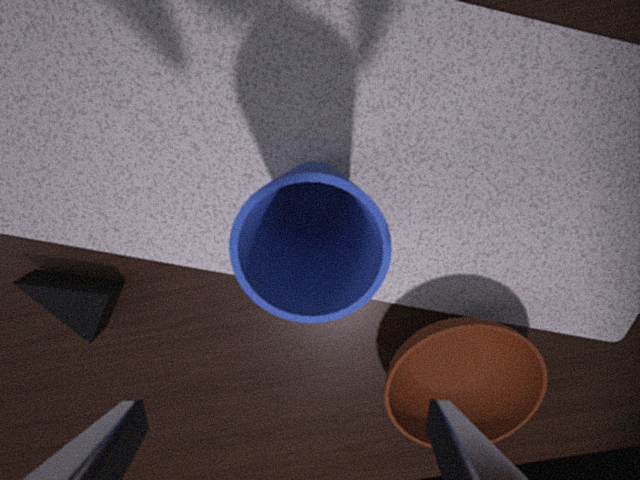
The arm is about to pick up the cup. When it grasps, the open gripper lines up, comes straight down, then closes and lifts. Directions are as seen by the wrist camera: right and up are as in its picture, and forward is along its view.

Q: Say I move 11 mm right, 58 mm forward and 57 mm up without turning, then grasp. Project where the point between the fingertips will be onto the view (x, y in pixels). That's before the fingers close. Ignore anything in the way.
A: [323, 228]

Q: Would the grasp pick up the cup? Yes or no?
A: Yes

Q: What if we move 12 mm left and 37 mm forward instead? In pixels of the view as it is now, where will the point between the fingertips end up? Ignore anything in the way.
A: [265, 367]
